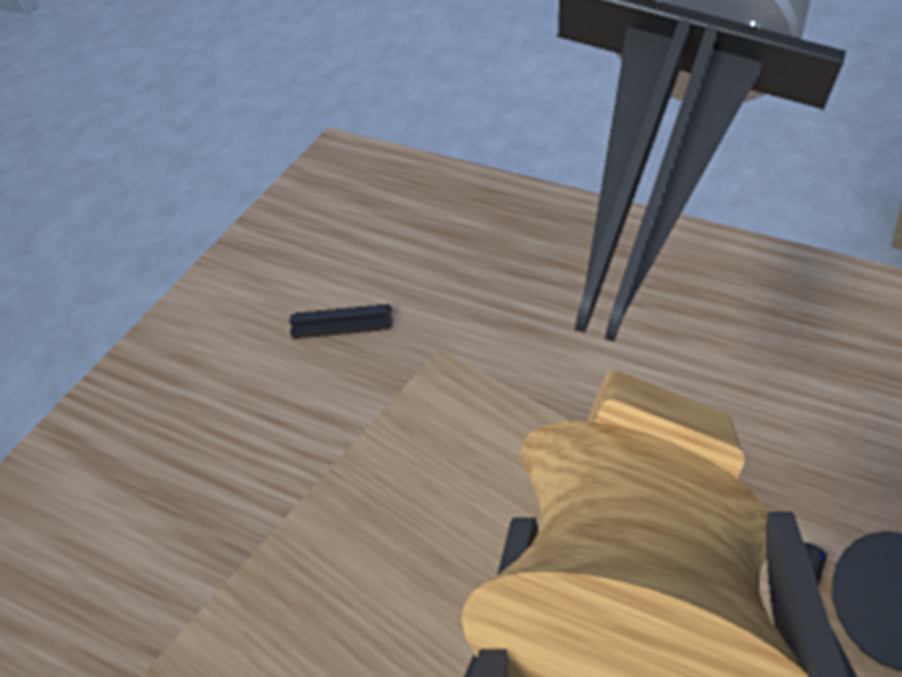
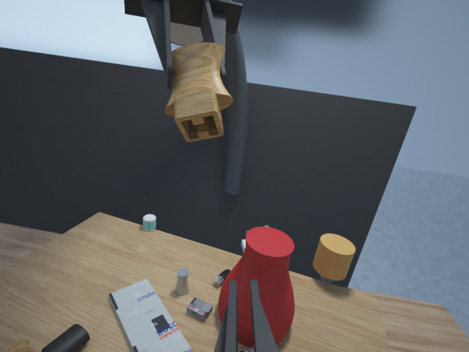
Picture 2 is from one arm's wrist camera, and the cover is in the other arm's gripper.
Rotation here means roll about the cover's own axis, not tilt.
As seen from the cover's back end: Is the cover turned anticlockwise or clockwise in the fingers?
Clockwise
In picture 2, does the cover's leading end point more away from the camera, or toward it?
Toward
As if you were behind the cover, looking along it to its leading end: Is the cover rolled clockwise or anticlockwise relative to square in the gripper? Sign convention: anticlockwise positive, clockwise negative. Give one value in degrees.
-24
